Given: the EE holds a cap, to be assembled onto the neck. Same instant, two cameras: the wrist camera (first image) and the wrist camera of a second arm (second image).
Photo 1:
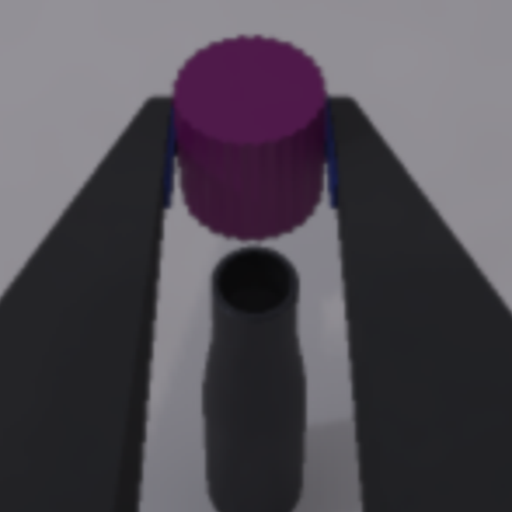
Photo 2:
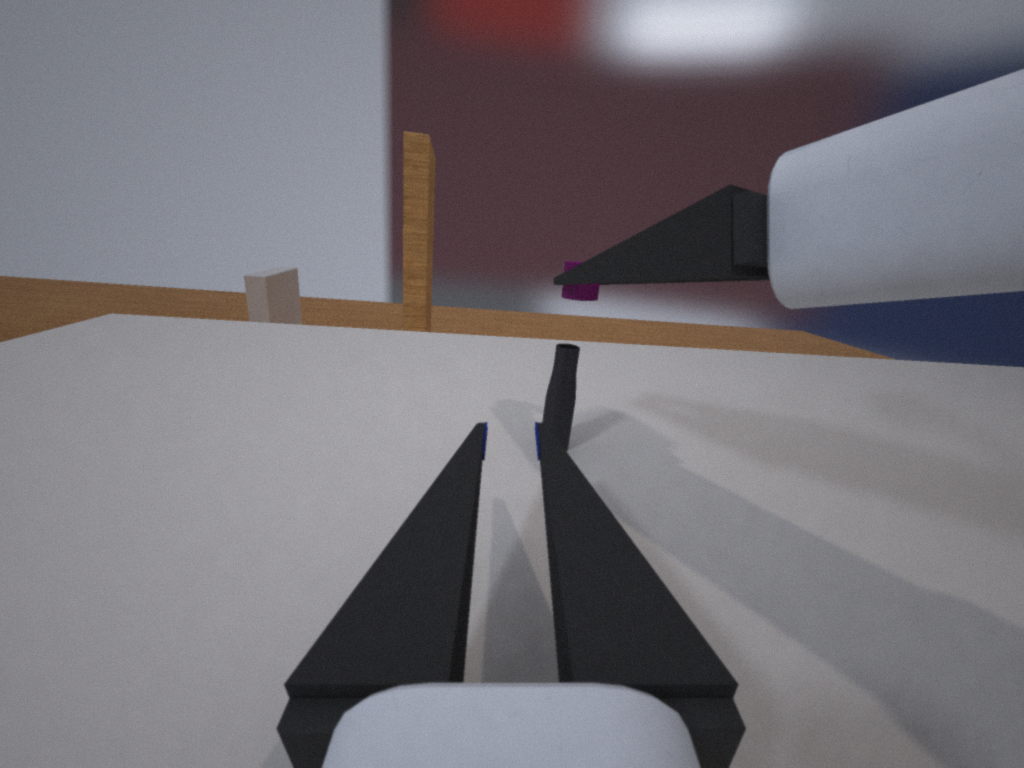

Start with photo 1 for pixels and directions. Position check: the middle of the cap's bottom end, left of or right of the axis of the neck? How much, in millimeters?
left, 0.4 mm
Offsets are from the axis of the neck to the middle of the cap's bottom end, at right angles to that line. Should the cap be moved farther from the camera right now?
Yes
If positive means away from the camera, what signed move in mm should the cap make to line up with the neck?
+4.1 mm
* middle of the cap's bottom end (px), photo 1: (252, 184)
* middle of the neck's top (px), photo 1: (254, 281)
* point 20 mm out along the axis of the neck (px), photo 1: (254, 210)
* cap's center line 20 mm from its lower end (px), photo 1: (249, 93)
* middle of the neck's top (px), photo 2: (568, 346)
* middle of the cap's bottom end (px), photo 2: (579, 298)
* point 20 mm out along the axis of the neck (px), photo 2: (572, 316)
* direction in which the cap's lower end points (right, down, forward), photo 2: [-0.06, 0.94, 0.33]
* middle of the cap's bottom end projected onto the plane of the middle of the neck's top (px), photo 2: (572, 348)
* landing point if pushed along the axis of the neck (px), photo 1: (252, 301)
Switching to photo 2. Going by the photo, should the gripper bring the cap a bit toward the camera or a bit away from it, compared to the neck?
A bit away from the camera, 3.1 mm.
